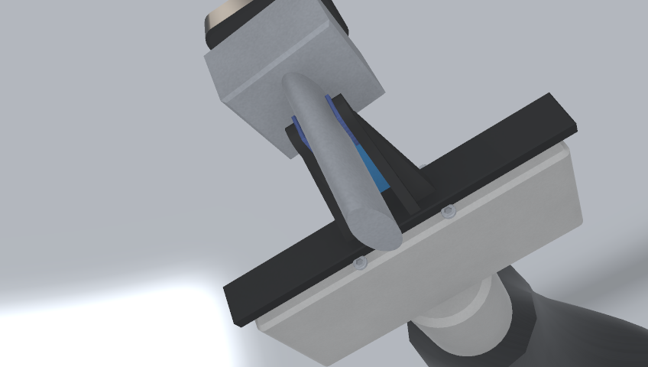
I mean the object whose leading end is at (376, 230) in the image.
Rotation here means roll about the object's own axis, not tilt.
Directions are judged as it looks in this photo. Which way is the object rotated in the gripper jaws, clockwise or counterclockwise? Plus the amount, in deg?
counterclockwise, 5 deg
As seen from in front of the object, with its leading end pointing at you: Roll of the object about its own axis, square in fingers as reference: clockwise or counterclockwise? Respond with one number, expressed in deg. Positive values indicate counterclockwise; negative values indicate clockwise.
5
